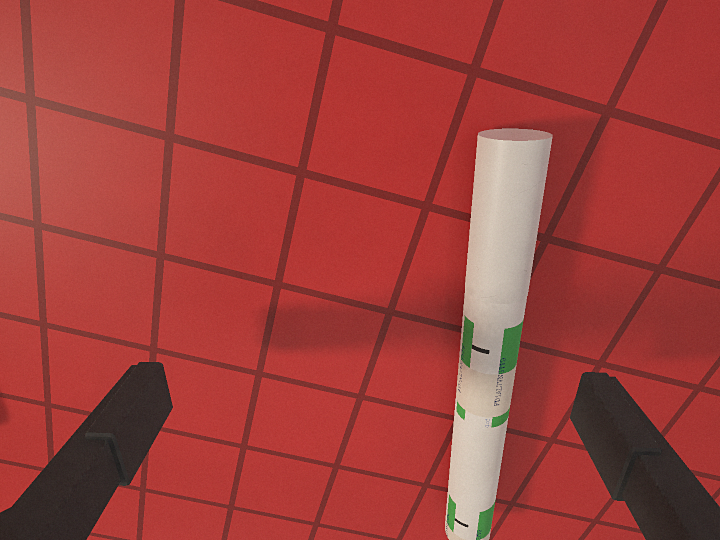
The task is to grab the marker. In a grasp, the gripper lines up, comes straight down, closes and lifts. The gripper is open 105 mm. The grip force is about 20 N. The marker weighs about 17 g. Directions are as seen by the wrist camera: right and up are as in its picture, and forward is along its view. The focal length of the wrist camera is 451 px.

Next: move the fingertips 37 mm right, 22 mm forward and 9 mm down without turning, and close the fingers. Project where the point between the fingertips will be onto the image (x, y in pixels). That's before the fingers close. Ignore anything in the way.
(487, 400)

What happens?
It's held firmly, and lifts cleanly.

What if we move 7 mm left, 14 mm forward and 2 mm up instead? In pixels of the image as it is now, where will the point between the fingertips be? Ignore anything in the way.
(343, 371)
